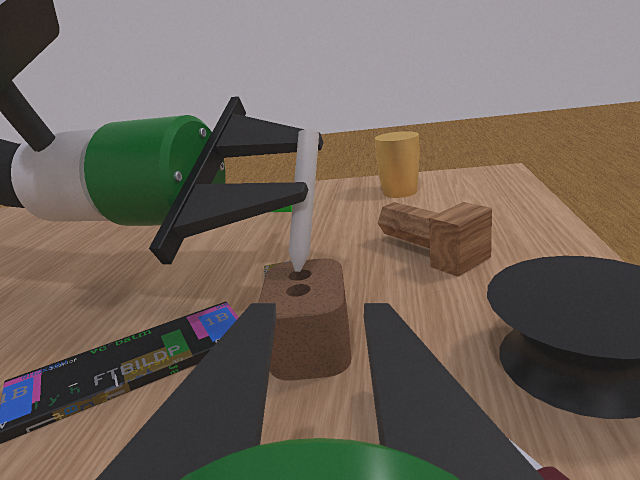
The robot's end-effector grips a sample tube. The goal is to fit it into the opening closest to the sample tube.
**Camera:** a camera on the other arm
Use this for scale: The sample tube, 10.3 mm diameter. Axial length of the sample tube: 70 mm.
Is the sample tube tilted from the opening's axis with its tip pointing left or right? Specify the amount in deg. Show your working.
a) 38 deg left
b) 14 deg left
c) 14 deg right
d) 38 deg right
Tip at (297, 271)
50 mm back along its center line: (305, 171)
If it were straight, that would be at (280, 169)
The difference has a component of 25.7 px right
At about 2.16 px/mm, that's 25.7 / 2.16 = 11.9 mm
Its tail end leans asin(11.9 / 50) = 14° that way, so its tip points left
Answer: b
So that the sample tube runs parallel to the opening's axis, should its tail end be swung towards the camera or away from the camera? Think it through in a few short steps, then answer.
If it were straight, the sample tube would be seen about 64° from end-on
It's seen about 96° from end-on
Its tail end leans 96 - 64 = 32° away from the camera, so its tip points towards the camera
Answer: Towards
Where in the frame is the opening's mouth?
(300, 275)
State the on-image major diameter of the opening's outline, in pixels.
23 px
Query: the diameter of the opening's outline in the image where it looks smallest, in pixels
10 px
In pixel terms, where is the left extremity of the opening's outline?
(288, 276)
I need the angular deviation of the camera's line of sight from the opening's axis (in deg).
63 deg
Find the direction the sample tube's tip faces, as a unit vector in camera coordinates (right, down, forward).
[-0.07, 0.98, -0.17]
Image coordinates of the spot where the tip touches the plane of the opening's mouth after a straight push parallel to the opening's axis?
(298, 276)
